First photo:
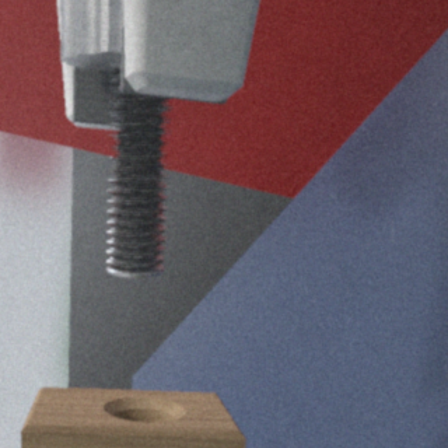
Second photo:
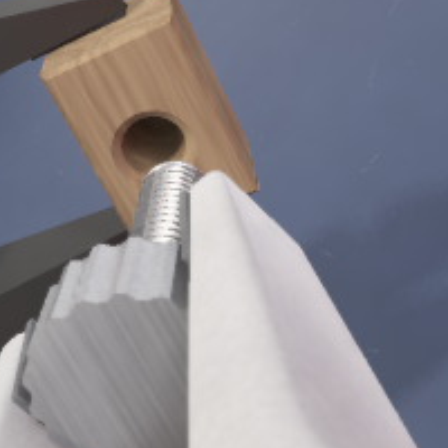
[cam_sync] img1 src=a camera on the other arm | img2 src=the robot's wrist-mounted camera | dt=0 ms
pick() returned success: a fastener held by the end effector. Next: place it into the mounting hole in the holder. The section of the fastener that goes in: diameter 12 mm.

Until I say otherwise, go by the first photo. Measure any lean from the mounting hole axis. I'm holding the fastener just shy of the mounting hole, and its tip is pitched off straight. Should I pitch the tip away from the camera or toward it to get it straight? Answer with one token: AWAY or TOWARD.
TOWARD
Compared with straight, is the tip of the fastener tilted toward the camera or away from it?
The tip is tilted 7° away from the camera.
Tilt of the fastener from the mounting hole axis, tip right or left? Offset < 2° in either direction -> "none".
none
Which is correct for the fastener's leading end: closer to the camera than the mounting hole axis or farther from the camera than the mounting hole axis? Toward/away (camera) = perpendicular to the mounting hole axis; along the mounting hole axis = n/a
Farther
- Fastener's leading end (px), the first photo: (135, 272)
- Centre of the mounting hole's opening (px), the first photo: (144, 409)
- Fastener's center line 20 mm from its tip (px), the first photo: (139, 165)
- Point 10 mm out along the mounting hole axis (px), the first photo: (147, 361)
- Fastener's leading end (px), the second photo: (176, 190)
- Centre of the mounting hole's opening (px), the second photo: (153, 150)
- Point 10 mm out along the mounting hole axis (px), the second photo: (154, 172)
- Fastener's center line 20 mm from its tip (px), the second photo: (164, 257)
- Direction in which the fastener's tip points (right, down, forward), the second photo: [0.12, -0.40, 0.91]
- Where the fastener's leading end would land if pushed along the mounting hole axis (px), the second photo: (172, 126)
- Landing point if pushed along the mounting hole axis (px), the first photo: (129, 400)
